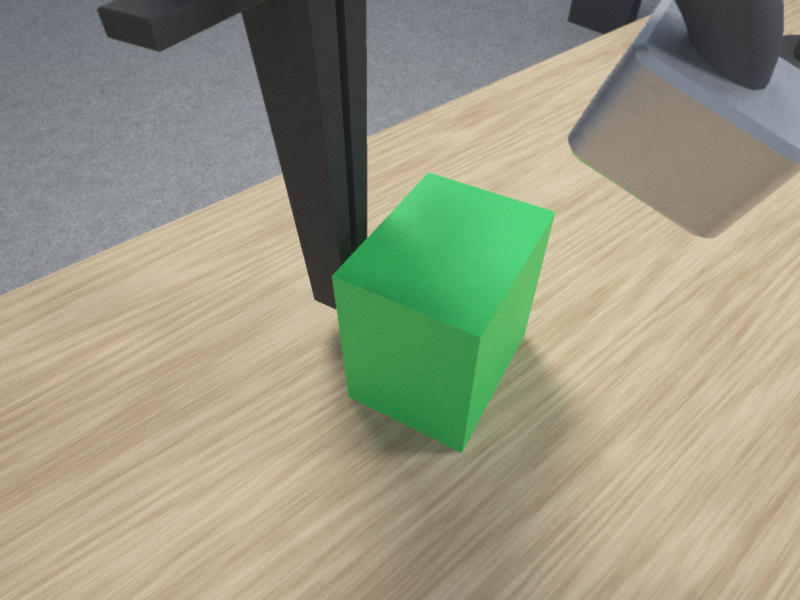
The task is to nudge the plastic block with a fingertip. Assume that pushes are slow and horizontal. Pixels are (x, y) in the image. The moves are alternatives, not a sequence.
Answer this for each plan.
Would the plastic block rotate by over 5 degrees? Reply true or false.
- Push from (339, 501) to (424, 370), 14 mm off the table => false
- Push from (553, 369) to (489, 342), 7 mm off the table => true
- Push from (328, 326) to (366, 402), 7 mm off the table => true
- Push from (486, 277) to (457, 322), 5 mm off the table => false
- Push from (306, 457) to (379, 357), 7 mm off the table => true
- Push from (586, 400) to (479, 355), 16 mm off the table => false
